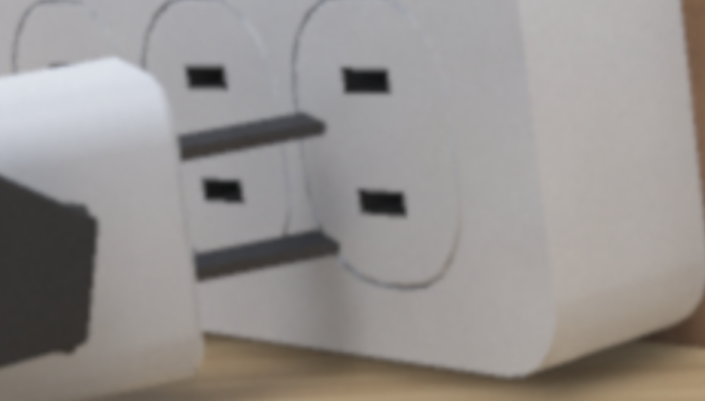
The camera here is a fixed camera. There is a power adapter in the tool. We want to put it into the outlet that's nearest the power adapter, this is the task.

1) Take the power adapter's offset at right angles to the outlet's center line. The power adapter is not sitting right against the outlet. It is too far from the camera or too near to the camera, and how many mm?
Too far from the camera, by 7 mm.
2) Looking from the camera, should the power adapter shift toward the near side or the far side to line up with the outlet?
Near side
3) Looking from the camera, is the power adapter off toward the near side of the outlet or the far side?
Far side
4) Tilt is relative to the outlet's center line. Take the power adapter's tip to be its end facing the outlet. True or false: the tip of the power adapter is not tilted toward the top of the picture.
True
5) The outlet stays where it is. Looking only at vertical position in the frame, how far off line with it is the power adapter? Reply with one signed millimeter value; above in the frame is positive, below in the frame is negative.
-3 mm
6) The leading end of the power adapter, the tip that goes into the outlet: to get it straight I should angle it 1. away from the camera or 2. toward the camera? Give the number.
1
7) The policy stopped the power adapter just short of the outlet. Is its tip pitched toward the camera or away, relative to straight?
Its tip is pitched toward the camera.
